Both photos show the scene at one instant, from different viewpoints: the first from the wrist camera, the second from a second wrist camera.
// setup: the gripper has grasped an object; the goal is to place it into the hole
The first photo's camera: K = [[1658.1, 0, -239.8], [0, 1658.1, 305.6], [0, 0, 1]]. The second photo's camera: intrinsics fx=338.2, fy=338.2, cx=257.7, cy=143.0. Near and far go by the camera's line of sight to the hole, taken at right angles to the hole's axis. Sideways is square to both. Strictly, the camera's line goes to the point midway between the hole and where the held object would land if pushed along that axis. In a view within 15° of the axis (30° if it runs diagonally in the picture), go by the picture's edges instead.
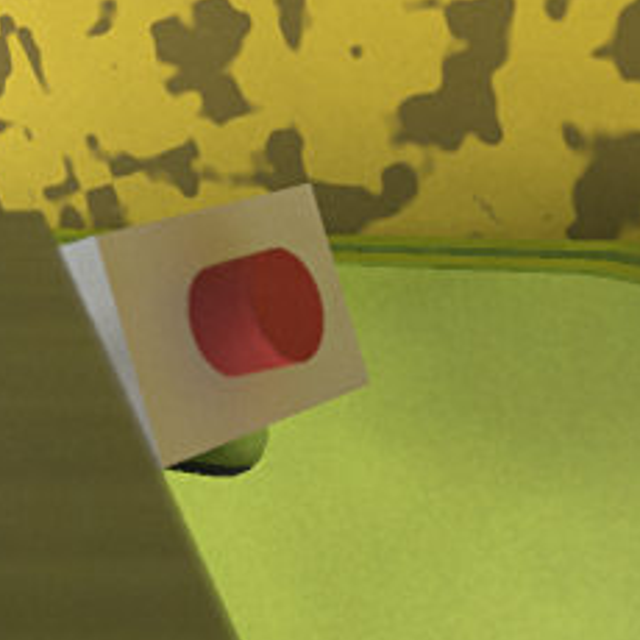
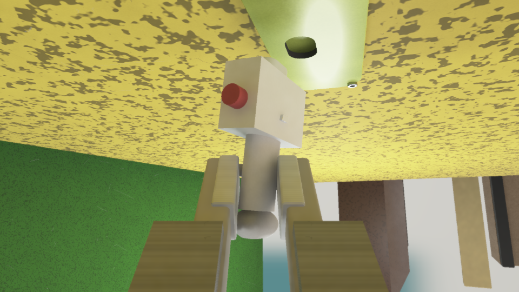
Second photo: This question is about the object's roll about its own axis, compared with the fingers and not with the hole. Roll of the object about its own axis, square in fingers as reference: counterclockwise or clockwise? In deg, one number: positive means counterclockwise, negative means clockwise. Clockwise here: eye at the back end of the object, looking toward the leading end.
30

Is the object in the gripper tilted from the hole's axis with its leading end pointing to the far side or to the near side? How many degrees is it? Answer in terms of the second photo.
Near side, 1 deg

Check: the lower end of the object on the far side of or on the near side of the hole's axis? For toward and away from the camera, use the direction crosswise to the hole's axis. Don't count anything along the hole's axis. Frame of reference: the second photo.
Near side

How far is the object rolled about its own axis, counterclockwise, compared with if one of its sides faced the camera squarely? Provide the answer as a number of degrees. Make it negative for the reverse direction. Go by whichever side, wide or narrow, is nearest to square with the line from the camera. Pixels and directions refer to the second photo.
30

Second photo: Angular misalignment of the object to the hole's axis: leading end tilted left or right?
Right

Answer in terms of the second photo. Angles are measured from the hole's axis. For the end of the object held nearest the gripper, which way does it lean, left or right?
left

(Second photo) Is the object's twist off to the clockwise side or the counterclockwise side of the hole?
counterclockwise

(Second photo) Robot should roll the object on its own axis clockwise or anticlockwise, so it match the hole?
clockwise

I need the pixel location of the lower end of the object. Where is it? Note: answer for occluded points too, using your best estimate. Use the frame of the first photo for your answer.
(166, 324)

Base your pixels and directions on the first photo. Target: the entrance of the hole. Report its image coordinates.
(169, 407)

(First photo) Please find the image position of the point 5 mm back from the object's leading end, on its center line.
(134, 334)

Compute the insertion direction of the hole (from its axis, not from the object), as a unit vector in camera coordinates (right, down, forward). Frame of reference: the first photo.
[0.73, -0.28, 0.62]

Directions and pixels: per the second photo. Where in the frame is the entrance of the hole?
(301, 48)

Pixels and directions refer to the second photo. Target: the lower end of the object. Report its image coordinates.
(270, 65)

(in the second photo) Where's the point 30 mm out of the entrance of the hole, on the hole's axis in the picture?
(302, 108)

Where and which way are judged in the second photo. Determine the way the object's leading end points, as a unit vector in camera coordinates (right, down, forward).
[0.10, -0.98, 0.16]

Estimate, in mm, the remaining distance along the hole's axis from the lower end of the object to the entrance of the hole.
11.2 mm

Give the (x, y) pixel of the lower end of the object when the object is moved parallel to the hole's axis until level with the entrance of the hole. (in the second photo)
(270, 42)

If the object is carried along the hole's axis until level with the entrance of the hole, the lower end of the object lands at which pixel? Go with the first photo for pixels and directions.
(232, 291)

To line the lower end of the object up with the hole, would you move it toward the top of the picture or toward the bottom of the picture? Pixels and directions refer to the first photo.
Down

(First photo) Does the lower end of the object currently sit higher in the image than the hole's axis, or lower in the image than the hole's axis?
Higher

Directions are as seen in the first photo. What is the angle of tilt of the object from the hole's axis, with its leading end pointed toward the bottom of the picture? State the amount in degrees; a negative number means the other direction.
5

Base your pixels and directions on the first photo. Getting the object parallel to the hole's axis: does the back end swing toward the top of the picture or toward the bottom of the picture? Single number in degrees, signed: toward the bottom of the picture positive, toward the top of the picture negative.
5
